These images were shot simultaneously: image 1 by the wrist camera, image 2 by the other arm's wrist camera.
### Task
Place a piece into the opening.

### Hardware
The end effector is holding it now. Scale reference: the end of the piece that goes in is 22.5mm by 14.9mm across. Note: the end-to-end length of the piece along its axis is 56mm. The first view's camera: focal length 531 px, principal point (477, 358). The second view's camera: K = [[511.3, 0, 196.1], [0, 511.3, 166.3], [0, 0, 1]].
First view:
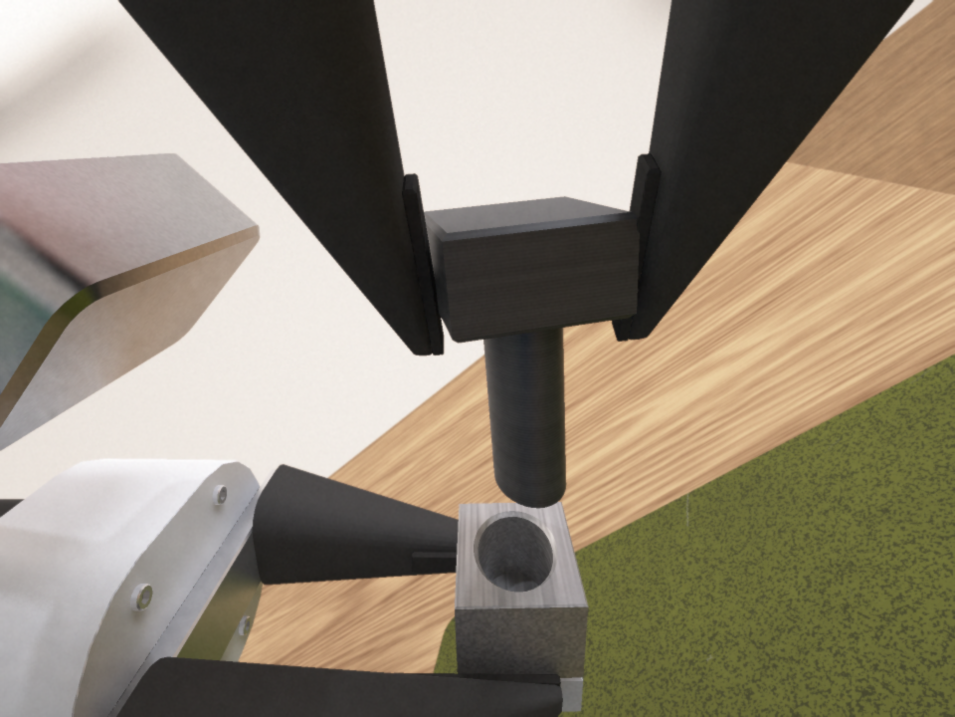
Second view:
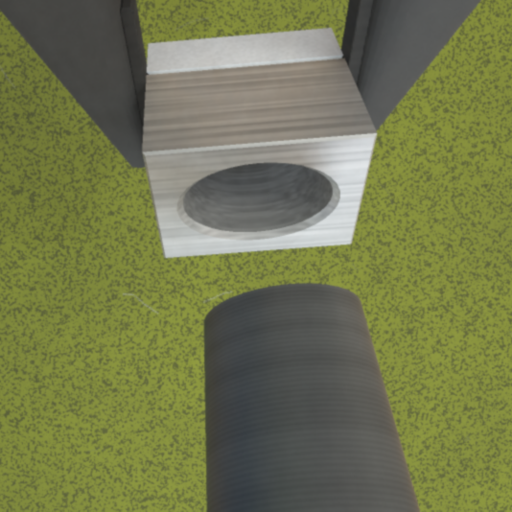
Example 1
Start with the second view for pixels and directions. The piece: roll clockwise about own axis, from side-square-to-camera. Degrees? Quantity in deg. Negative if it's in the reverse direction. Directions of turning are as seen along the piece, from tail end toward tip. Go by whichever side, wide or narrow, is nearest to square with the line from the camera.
-5

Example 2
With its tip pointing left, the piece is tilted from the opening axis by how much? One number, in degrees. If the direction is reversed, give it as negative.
-1

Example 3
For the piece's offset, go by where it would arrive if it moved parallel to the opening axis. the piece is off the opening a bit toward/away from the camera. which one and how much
away, 3 mm

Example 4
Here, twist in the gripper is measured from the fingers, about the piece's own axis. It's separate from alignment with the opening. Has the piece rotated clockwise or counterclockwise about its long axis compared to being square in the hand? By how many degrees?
Counterclockwise, 12°

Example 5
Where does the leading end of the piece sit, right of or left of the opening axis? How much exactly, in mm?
Right, 1 mm

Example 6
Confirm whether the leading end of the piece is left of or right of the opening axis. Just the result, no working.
Right

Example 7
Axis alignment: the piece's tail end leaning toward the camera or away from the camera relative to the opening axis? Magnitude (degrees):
Toward, 4°

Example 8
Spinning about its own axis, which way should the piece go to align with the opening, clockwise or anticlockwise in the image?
It should go clockwise.

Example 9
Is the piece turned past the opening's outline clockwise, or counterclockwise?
counterclockwise
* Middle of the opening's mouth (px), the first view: (515, 547)
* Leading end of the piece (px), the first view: (529, 475)
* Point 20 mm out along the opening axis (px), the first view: (515, 472)
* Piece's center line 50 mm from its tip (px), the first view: (517, 247)
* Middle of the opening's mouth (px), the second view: (258, 204)
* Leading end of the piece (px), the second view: (281, 315)
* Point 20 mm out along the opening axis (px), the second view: (276, 315)
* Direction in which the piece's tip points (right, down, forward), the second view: [0.00, -0.67, 0.75]
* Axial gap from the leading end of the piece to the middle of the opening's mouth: 18 mm
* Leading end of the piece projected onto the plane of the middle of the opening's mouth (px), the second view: (264, 215)
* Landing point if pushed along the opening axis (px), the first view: (528, 544)
